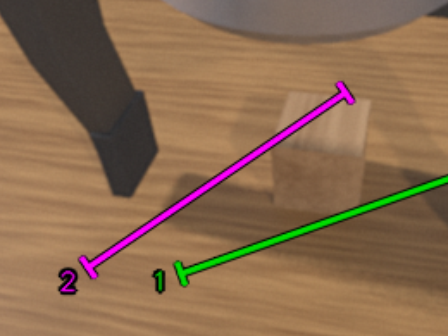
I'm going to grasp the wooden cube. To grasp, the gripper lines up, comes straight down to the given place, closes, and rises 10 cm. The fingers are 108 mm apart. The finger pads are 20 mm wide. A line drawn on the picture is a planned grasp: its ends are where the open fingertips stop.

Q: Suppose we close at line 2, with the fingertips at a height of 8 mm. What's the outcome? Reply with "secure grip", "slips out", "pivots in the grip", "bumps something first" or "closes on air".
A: slips out
